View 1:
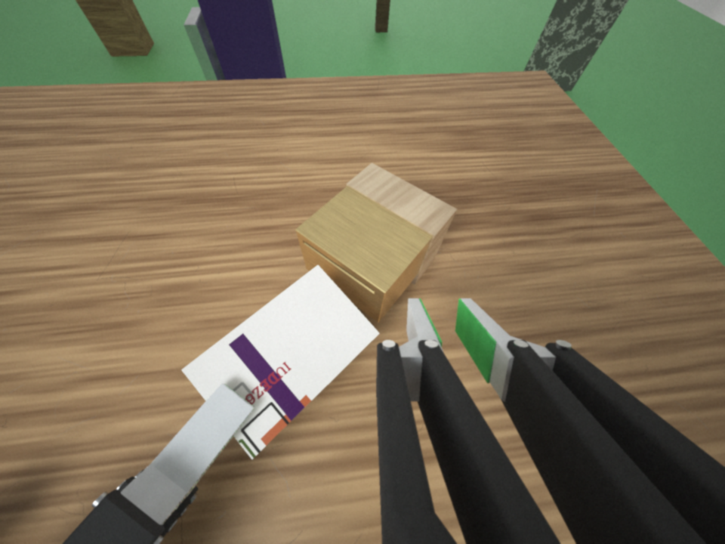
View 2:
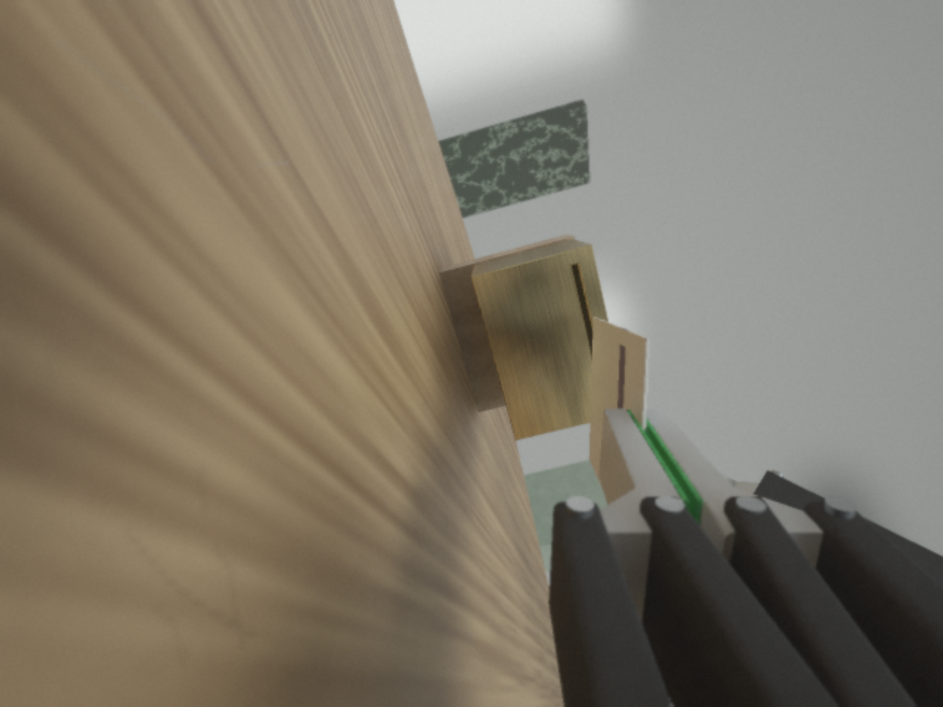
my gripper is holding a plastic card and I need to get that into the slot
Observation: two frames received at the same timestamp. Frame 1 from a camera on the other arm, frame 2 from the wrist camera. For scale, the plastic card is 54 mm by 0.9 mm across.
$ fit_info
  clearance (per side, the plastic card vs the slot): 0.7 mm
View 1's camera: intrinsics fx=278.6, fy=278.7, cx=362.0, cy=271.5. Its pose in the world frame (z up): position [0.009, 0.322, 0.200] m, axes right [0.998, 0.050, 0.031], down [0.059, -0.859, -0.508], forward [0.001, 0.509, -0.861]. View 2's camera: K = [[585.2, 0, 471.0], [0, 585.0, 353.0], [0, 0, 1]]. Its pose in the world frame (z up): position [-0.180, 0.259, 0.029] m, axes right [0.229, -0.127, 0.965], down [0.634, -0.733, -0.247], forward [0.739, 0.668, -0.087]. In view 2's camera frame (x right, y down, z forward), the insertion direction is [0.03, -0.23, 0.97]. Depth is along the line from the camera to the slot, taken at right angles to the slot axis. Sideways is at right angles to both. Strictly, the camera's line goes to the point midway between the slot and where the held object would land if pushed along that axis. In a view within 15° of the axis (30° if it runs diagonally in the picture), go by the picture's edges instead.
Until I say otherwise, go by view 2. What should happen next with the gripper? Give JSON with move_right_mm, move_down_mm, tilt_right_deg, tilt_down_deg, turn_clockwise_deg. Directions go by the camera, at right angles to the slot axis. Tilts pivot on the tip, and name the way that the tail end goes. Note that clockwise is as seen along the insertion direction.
{"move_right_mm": 0.3, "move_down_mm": -18.4, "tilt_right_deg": 2, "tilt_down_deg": 7, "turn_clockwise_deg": -15}
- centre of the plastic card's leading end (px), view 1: x=348, y=298
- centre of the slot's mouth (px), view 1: x=336, y=265
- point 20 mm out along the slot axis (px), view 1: x=314, y=288
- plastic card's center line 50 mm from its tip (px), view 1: x=278, y=359
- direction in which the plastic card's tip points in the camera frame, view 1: [0.71, -0.60, 0.37]
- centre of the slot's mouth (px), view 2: x=590, y=335
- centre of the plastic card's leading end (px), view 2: x=592, y=388
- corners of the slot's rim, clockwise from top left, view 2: x=571, y=266, x=577, y=264, x=608, y=400, x=602, y=401
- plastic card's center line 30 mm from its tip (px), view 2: x=604, y=405
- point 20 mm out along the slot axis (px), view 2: x=600, y=346
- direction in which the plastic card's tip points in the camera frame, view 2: [0.07, -0.12, 0.99]
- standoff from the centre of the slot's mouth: 10.7 mm
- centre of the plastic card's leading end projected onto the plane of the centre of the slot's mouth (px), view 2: x=587, y=380
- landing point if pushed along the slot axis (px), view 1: x=359, y=286
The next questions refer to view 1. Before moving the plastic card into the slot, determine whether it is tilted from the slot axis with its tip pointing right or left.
right
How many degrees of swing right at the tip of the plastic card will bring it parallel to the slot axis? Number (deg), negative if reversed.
-6
